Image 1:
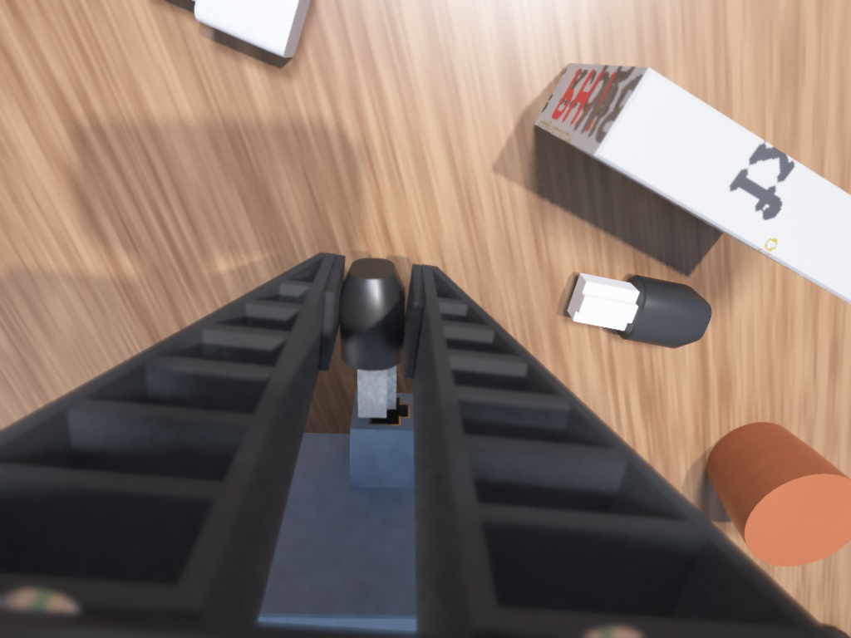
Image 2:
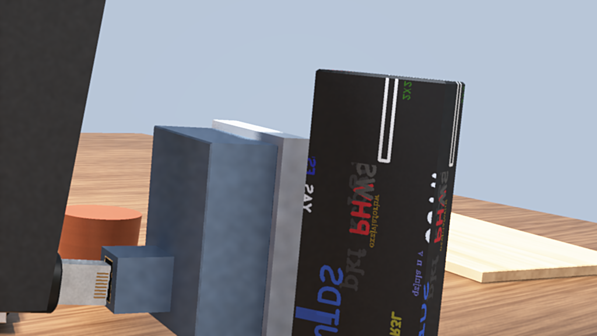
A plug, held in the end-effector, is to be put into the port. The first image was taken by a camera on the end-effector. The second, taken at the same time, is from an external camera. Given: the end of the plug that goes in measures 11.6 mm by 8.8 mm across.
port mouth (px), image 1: (385,410)
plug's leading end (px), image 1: (373,403)
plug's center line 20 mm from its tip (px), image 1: (372,332)
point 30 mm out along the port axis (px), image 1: (389,297)
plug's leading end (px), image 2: (104,283)
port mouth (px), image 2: (107,279)
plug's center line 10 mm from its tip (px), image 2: (71,281)
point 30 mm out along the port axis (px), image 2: (3,282)
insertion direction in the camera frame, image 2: [0.88, 0.03, 0.47]
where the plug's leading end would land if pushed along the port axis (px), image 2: (110,282)
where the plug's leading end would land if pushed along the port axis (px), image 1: (373,409)
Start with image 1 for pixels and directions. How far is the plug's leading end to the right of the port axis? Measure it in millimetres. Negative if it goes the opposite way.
-3.0
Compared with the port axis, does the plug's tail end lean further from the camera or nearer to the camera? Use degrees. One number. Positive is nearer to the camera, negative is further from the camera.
+4
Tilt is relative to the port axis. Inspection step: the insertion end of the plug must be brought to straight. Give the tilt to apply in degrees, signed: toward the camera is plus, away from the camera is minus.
4°
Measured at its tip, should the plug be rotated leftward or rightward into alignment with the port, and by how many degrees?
Leftward, 2°
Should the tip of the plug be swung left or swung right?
It should be swung left.
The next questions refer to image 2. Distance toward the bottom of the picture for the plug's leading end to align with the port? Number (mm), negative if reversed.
-1.0
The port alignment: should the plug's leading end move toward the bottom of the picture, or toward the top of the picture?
up
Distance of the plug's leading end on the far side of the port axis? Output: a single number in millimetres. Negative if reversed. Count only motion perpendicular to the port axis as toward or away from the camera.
-2.8
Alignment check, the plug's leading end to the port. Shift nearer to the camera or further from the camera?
further
